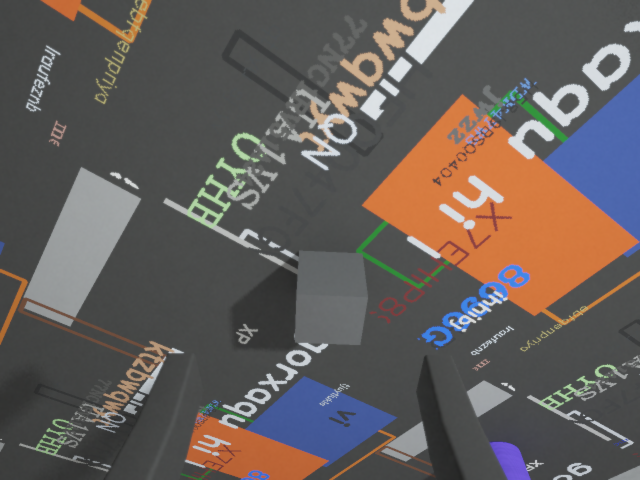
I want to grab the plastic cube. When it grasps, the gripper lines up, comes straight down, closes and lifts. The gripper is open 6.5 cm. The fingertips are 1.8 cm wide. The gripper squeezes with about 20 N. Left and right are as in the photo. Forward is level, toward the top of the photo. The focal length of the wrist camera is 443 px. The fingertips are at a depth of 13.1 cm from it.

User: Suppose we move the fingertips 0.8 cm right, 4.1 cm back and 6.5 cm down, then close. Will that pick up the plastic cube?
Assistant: Yes.
